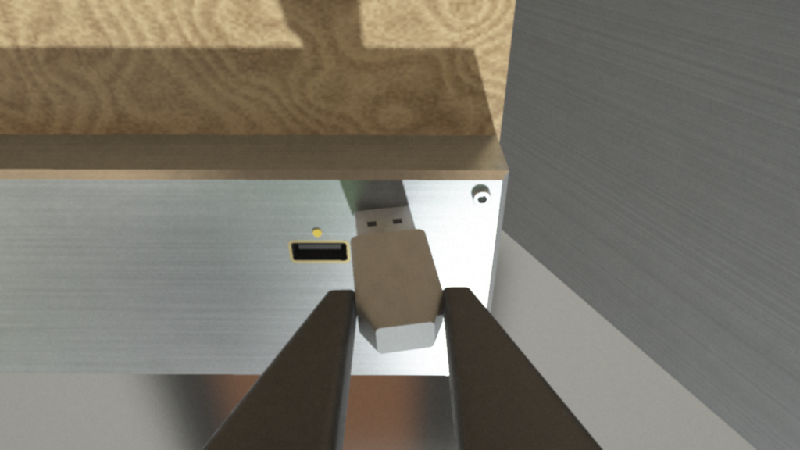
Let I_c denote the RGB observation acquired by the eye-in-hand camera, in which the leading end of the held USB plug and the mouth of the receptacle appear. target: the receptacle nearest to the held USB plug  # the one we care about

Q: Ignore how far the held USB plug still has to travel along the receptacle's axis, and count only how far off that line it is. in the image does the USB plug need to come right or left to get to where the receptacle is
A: left
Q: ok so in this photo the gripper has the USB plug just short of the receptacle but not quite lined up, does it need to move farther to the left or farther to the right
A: farther to the left
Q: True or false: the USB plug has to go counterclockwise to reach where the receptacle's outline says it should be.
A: False.
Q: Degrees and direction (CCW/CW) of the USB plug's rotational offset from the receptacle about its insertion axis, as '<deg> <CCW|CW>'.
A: 2 CCW
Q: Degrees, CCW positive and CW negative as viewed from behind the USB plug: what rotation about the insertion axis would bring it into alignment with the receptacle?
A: -2°
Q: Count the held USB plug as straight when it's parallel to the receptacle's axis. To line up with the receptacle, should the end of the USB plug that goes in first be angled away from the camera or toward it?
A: toward
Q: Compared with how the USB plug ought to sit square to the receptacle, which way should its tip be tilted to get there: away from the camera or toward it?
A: Toward it
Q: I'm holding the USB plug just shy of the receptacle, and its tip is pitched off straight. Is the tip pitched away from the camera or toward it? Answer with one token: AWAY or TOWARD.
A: AWAY
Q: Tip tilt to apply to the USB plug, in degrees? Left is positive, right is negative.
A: -8°
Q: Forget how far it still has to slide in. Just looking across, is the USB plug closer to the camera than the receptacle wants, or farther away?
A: closer
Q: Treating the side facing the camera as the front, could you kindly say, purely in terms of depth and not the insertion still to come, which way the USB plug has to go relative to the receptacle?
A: Toward the back
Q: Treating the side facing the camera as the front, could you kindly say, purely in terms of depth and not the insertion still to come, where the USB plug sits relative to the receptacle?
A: In front of it
